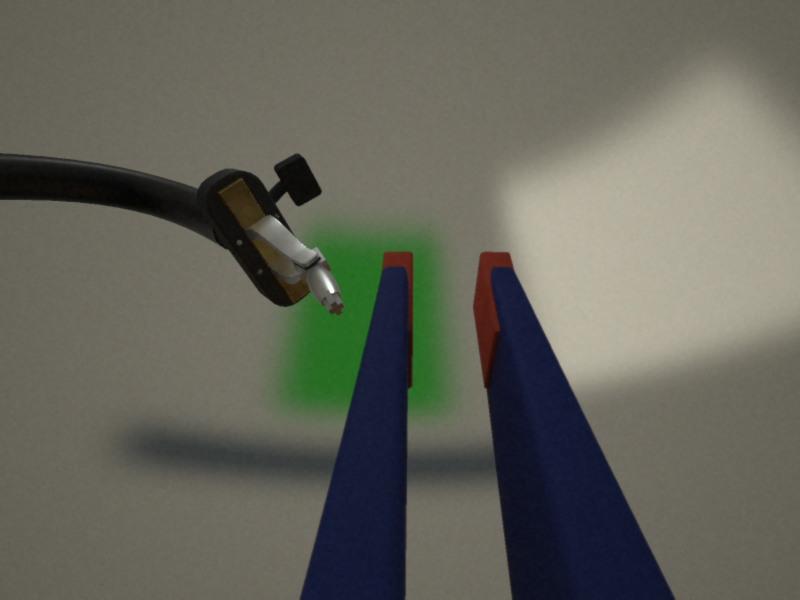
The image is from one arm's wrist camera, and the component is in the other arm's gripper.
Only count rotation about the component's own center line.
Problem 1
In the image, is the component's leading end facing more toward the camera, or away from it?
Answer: toward
